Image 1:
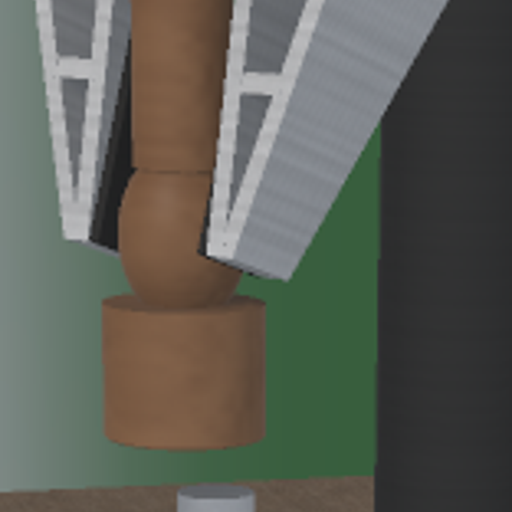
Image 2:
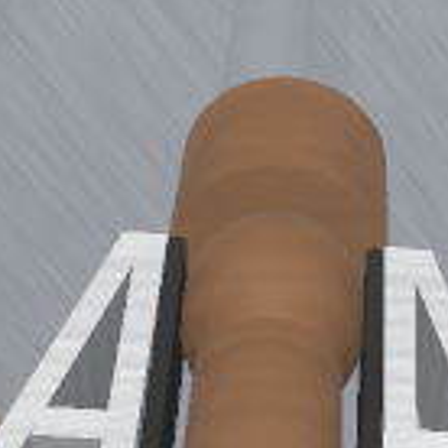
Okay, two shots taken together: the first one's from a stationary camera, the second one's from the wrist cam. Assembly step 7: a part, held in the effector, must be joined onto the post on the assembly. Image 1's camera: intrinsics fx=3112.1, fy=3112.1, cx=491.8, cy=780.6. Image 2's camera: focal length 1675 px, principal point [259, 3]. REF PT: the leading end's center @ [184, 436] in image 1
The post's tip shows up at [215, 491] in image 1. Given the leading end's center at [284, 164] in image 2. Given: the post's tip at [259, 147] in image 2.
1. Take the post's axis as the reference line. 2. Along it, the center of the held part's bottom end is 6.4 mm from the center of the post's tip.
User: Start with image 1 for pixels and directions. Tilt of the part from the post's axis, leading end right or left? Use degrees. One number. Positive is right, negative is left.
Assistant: 0.0
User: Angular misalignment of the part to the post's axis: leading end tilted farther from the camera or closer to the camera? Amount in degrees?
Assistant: 0.0°
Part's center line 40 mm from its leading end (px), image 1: [182, 76]
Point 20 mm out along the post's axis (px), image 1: [214, 316]
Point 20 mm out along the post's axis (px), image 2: [246, 270]
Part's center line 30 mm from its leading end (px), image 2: [268, 375]
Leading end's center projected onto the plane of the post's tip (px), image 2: [287, 128]
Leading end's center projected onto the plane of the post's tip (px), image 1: [185, 492]
